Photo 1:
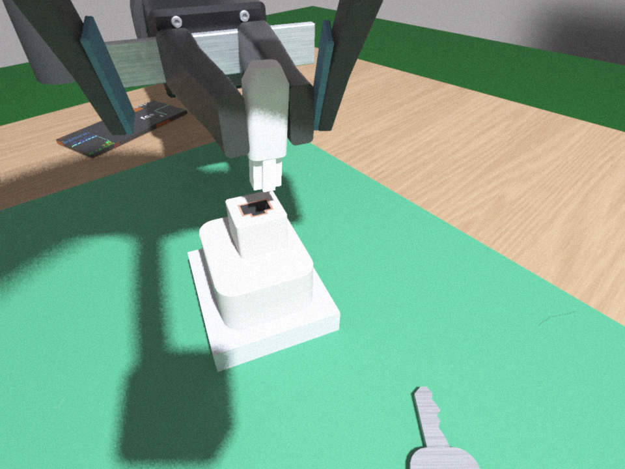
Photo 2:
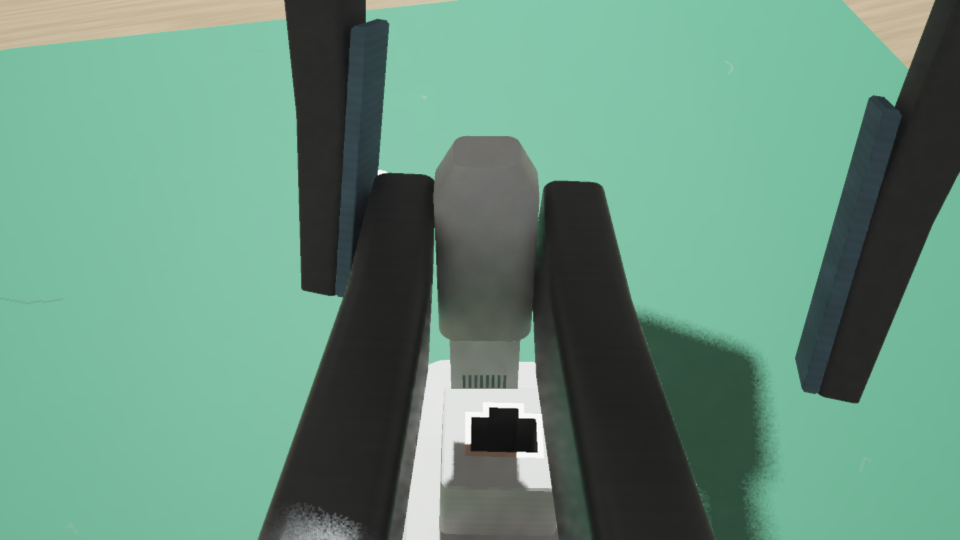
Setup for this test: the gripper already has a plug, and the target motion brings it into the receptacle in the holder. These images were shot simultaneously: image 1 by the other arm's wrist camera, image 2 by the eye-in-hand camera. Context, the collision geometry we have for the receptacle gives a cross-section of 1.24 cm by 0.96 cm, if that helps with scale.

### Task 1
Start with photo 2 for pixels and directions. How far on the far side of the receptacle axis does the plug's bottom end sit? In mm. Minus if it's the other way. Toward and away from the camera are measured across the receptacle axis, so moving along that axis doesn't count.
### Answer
3.3
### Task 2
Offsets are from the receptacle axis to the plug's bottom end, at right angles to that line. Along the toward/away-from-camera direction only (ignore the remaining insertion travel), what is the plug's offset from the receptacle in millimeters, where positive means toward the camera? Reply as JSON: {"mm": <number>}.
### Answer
{"mm": -3.3}
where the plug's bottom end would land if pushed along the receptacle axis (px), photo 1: [267, 209]
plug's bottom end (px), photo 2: [484, 374]
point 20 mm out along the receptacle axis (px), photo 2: [513, 372]
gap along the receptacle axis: 13.5 mm
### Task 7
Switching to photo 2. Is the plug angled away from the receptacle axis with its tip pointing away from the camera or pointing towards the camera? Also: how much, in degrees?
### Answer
towards, 4 degrees
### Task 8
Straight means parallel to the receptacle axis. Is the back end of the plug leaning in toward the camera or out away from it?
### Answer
away
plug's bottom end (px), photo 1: [265, 183]
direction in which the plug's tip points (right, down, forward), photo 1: [-0.07, 0.73, 0.68]
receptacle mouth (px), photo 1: [255, 207]
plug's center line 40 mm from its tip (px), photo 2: [486, 200]
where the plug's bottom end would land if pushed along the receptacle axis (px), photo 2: [479, 416]
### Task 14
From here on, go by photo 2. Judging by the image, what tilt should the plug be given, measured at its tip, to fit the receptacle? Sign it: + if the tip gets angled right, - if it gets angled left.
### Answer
-4°
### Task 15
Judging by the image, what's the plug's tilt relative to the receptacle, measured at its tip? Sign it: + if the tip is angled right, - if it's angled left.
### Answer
4°
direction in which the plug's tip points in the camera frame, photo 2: [-0.01, 0.72, 0.69]
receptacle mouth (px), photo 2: [504, 434]
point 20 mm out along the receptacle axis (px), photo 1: [250, 167]
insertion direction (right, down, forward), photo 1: [0.01, 0.76, 0.64]
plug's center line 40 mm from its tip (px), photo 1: [265, 89]
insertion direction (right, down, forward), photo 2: [-0.06, 0.66, 0.75]
